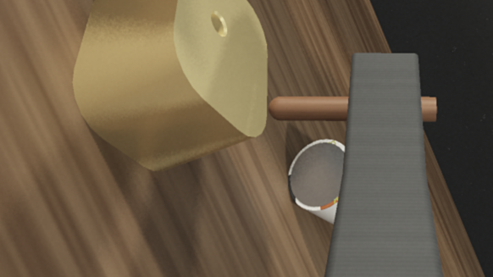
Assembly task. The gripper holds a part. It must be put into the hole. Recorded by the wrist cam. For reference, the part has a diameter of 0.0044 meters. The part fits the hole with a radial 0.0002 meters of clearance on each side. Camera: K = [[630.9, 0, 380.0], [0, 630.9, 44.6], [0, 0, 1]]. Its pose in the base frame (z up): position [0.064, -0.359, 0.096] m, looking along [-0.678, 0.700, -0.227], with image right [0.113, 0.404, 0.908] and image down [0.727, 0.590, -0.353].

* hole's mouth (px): (219, 23)
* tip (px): (269, 108)
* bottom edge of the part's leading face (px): (269, 113)
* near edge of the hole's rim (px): (213, 24)
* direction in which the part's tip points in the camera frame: [-1.00, 0.00, 0.01]
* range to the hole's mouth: 13.4 cm
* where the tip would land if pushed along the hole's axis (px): (225, 124)
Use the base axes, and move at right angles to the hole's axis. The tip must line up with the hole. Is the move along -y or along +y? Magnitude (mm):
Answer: -y, 4.5 mm
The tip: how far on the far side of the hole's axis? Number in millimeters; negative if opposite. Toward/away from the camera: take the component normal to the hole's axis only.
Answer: -13.7
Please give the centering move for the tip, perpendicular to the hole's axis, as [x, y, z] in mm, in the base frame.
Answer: [-22.8, -4.5, 0.0]
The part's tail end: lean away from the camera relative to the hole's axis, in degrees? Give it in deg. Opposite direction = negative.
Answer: 11
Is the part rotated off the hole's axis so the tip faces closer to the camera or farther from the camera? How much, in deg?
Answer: closer, 11 degrees
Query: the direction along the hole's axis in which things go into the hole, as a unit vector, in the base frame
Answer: [0.00, 0.00, -1.00]
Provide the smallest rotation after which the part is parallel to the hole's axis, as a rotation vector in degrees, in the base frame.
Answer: [24, -7, 0]
